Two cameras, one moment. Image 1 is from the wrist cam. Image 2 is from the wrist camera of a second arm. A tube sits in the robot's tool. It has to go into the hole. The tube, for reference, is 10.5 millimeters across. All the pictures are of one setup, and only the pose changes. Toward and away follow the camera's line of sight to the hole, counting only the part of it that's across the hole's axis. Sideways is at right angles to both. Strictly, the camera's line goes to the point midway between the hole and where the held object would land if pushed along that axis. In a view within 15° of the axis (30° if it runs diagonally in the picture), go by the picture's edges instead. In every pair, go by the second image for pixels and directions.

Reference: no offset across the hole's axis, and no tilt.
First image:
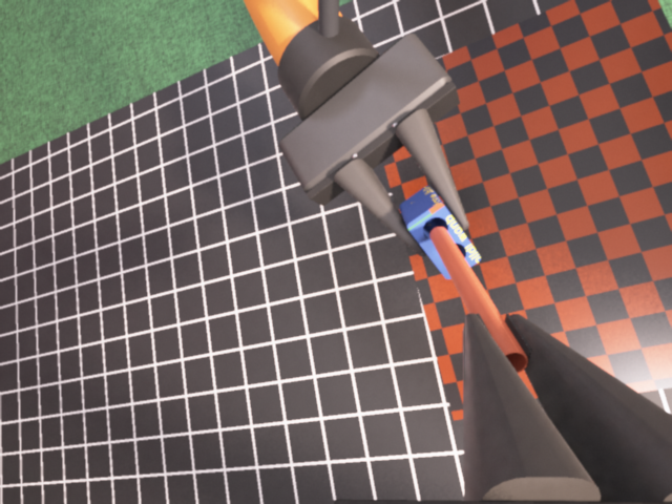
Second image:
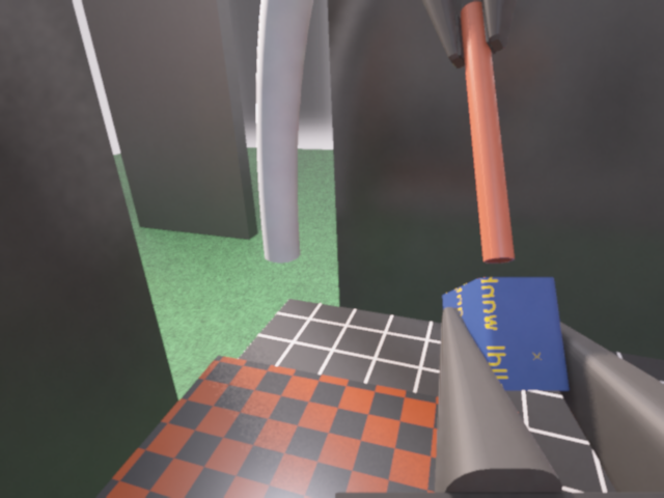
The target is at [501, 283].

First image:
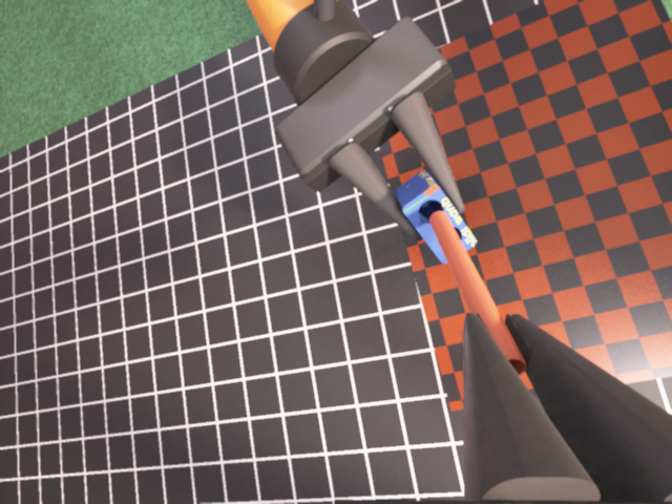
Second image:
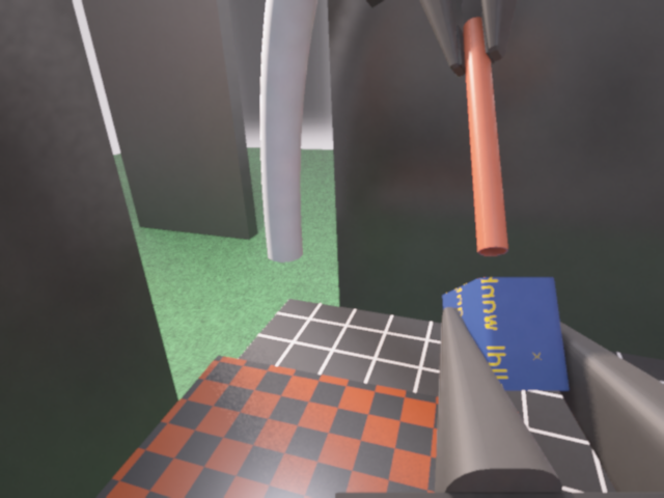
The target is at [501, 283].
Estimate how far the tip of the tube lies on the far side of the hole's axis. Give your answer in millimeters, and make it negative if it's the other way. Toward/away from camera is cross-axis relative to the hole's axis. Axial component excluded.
0.4
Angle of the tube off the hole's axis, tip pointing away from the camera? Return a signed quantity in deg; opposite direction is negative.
-6
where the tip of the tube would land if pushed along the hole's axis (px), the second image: [496, 284]

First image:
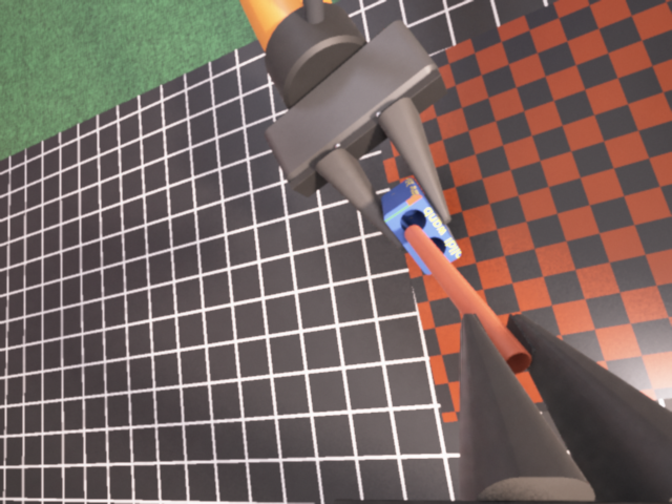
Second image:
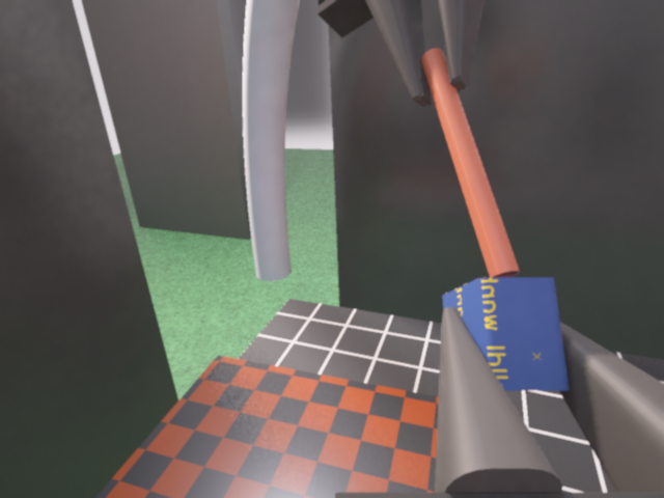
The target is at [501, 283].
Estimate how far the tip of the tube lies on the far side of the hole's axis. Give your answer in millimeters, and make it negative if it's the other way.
5.8
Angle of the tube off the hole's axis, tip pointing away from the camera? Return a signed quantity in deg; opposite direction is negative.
-4
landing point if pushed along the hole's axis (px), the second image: [506, 285]

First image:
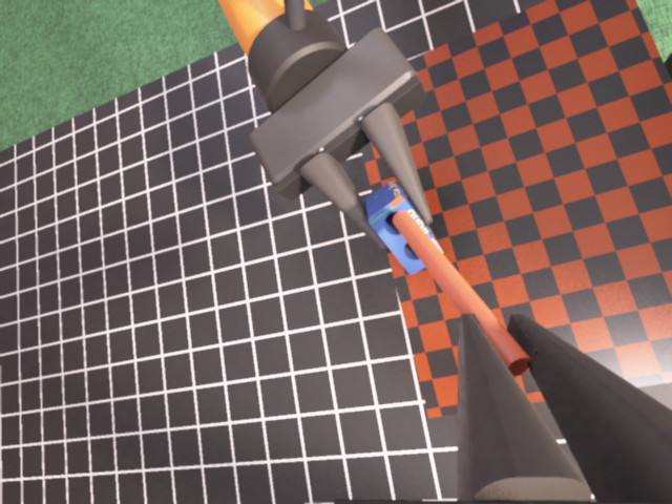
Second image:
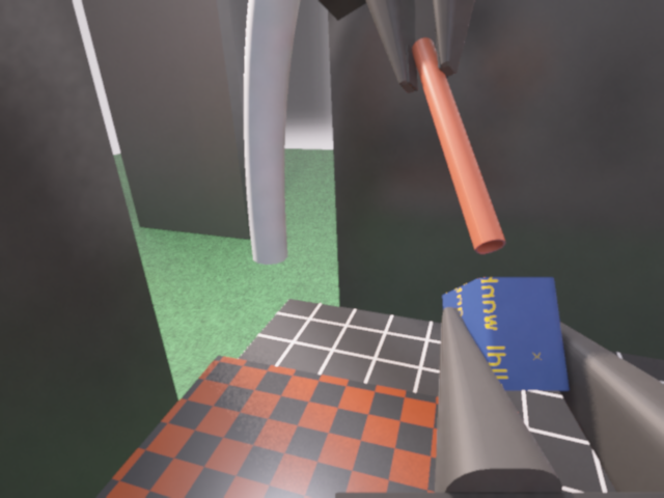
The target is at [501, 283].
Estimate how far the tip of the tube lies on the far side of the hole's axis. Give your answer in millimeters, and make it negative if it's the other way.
-7.4
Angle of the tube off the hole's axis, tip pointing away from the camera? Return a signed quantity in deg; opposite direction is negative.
-11
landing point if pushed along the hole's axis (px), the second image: [493, 280]

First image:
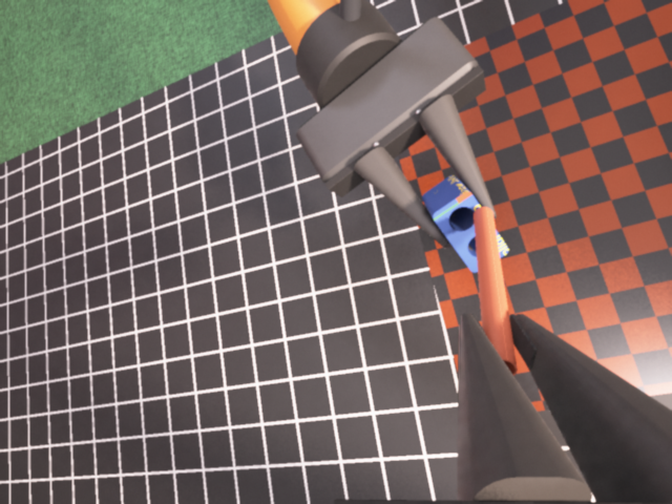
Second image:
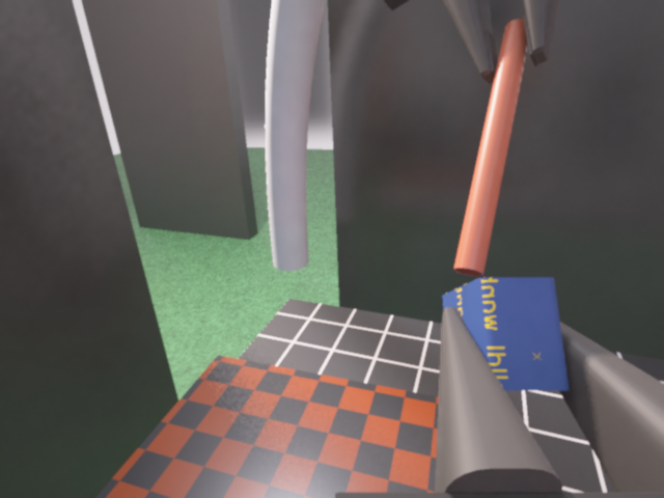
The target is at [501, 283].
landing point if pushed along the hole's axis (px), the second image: [469, 284]
